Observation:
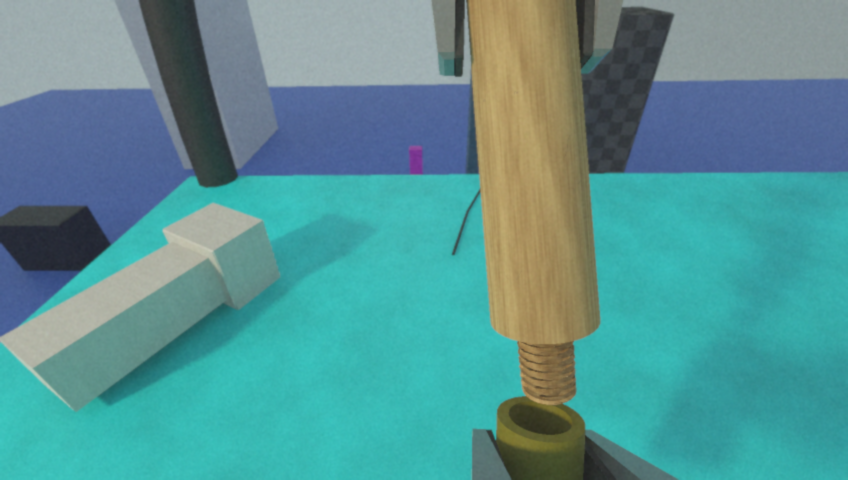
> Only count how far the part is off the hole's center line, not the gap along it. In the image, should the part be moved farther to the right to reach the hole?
No

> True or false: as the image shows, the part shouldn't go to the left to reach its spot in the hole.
False

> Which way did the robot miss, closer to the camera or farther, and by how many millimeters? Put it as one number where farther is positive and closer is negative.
+6.8 mm

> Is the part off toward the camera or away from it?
away

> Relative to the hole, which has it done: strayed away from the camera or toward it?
away

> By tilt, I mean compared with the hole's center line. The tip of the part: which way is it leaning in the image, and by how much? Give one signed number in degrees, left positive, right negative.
-6°

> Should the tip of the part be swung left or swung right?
It should be swung left.

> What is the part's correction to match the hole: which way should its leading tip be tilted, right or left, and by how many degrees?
Left, 6 degrees

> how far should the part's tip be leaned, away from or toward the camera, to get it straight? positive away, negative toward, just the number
-10°
